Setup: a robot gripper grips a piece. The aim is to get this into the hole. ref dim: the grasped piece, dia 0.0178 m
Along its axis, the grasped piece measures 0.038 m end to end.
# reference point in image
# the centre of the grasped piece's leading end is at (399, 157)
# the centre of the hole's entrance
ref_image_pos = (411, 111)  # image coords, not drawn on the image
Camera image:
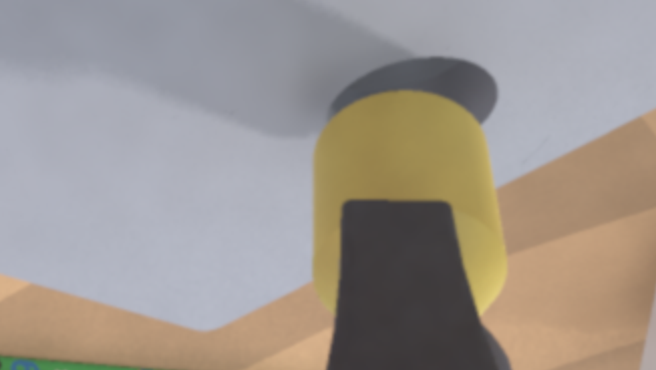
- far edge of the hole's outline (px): (420, 155)
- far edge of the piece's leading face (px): (411, 215)
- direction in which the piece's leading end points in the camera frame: [0.00, -0.73, 0.68]
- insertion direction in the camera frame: [-0.15, -0.89, 0.43]
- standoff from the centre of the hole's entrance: 5.4 mm
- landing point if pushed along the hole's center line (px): (390, 113)
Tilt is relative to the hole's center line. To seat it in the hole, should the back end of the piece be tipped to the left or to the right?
right
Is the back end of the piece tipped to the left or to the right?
left
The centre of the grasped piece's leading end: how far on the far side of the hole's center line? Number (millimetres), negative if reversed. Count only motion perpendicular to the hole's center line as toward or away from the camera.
-0.5
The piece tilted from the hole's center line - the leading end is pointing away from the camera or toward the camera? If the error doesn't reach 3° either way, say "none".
away
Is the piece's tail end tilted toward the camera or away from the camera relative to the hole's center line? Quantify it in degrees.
toward, 18°
